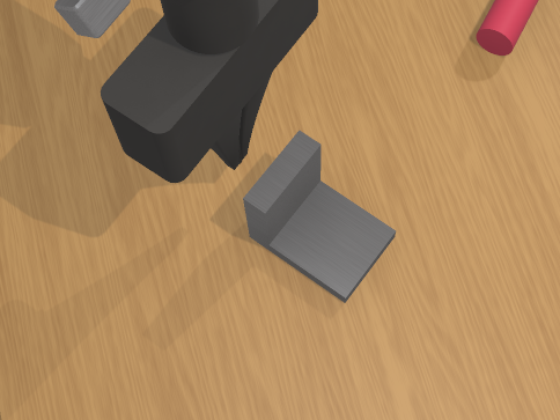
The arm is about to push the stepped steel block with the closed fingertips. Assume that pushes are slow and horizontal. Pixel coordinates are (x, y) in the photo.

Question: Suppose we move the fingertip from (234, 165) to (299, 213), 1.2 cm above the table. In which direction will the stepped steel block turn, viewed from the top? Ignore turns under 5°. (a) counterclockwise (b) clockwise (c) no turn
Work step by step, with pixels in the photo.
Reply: In the photo, it goes mostly right.
The center of mass is at (302, 211). Projected to the push's height, it's at (303, 216).
The push's line passes through the center of mass.
Pushing right, through the center of mass, slides it with almost no turn.
Answer: c
